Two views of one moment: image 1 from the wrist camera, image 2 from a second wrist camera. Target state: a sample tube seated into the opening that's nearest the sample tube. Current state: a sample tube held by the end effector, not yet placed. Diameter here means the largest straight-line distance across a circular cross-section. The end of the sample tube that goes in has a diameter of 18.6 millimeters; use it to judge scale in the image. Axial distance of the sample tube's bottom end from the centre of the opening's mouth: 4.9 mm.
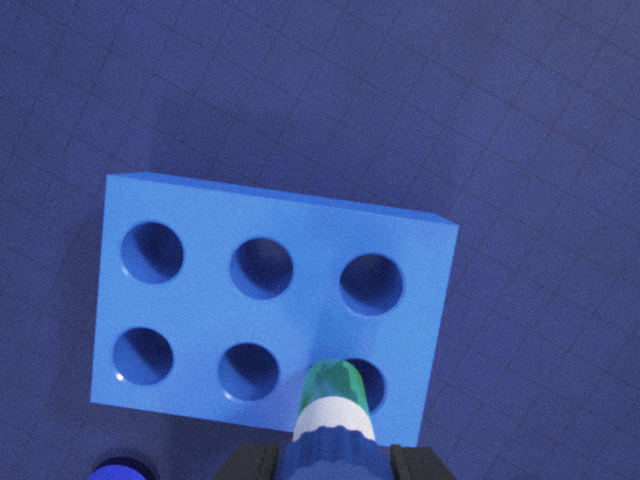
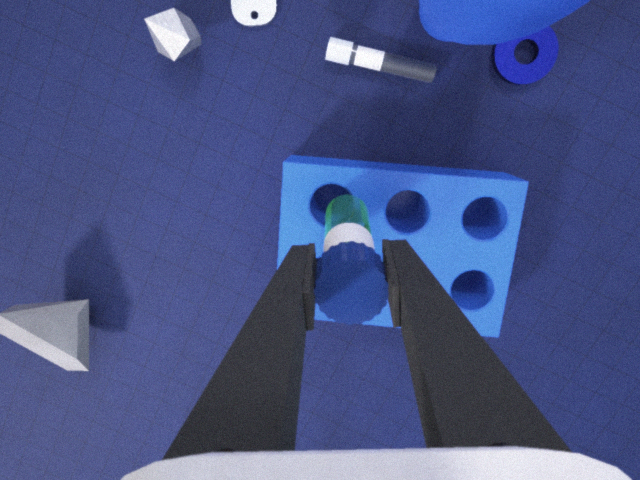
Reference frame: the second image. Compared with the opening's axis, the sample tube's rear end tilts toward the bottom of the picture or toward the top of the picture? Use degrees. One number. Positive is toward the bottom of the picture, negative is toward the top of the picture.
9
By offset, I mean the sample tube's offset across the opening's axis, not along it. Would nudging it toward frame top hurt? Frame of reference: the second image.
No
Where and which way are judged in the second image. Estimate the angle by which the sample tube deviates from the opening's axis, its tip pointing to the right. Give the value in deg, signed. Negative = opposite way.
-1
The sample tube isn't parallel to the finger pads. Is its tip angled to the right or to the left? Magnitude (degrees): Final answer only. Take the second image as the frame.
0 degrees
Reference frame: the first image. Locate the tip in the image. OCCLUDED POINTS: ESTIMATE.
[333, 387]
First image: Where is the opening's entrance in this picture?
[354, 389]
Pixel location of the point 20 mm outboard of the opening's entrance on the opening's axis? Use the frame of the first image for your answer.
[358, 424]
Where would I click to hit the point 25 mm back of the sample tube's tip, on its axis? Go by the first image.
[333, 421]
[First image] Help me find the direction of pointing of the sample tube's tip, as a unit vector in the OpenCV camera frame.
[0.04, 0.00, 1.00]
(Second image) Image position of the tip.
[346, 213]
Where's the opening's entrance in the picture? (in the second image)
[331, 205]
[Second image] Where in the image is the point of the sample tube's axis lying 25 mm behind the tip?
[348, 236]
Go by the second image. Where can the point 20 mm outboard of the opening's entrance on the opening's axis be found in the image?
[330, 215]
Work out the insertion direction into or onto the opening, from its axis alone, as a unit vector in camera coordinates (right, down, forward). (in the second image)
[0.07, -0.25, 0.97]
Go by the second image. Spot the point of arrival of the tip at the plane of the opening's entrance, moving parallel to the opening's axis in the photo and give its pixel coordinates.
[346, 211]
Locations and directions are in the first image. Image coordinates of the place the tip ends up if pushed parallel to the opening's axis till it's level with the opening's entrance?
[333, 380]
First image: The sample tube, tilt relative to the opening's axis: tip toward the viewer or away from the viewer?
Away
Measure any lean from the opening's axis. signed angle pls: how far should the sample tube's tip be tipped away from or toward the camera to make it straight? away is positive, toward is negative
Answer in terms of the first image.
-9°
